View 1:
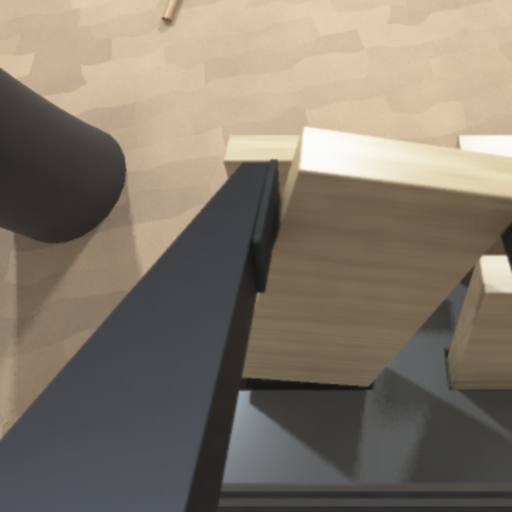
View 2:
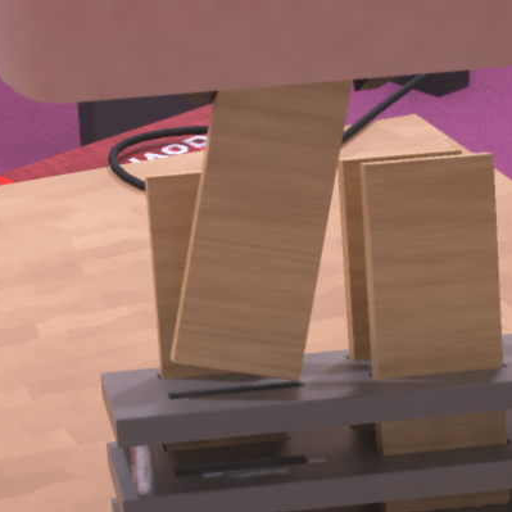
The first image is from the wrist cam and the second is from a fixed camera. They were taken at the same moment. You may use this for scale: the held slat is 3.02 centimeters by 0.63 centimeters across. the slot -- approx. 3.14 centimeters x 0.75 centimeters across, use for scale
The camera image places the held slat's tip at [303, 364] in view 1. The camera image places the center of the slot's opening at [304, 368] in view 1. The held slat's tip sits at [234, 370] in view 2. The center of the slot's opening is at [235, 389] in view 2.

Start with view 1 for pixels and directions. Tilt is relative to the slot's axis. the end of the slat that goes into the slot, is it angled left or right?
left
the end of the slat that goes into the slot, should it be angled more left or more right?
right
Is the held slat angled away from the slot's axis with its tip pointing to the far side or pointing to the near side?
Far side
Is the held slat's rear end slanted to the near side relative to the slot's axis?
Yes
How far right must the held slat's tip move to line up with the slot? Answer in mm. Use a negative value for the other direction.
0.1
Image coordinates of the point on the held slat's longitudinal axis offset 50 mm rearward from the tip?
[354, 272]
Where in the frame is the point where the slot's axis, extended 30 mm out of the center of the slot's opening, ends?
[295, 319]
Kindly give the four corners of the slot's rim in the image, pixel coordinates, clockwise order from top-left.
[239, 349], [372, 349], [372, 388], [233, 388]
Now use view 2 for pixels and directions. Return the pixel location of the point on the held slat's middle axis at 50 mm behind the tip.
[270, 160]
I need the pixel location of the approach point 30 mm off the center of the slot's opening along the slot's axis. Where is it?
[226, 264]
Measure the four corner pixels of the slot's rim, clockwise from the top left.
[168, 392], [297, 380], [303, 386], [171, 399]
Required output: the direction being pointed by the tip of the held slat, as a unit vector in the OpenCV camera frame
[-0.16, 0.98, 0.13]
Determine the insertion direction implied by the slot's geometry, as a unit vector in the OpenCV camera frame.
[0.08, 0.99, 0.15]
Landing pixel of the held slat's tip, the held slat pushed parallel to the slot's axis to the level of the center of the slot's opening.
[235, 389]
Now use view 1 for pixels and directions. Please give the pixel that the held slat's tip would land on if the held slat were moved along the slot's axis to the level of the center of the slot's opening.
[304, 371]
